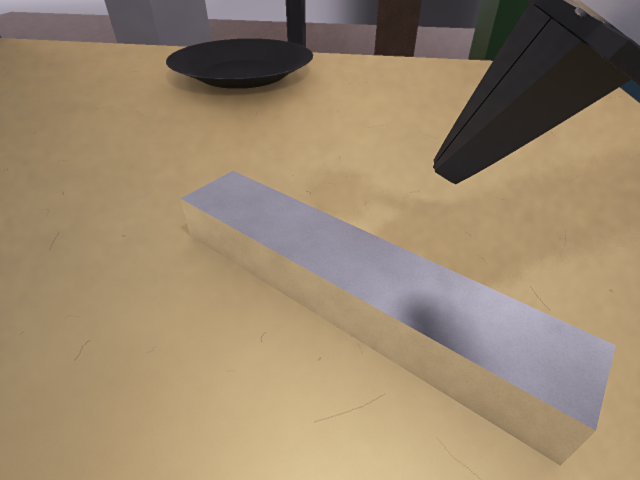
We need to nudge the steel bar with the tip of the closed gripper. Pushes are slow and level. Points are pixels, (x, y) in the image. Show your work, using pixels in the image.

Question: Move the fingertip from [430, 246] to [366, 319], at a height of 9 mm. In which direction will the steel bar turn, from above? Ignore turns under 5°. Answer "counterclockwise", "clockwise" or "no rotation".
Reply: Center of mass: [351, 277]
Looking along the push, its line passes 20 mm left of the center of mass.
Pushing on the left turns it clockwise.
Answer: clockwise
